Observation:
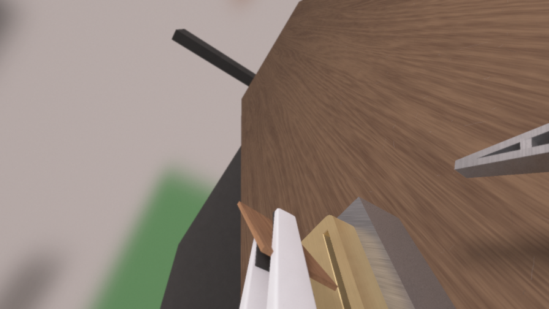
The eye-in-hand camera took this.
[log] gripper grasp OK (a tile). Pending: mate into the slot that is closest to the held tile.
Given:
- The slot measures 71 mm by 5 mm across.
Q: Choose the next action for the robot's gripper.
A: Swing the tile's tail end 6° toward the bottom of the picture, pivoting on its leading end. Twist it 27° clockwise, as seen from its tail end. Move the tile 5 mm toward the bottom of the picture and 7 mm to the near side. Then push it straight in.
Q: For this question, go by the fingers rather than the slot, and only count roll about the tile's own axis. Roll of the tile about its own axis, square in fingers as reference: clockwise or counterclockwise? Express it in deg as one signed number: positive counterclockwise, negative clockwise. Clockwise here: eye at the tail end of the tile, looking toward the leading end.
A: 27
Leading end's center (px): (309,255)
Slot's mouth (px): (337,275)
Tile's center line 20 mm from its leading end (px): (284,242)
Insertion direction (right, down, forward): [0.83, 0.45, 0.32]
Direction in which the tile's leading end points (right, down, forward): [0.78, 0.54, 0.31]
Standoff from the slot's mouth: 19 mm
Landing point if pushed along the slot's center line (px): (332,265)
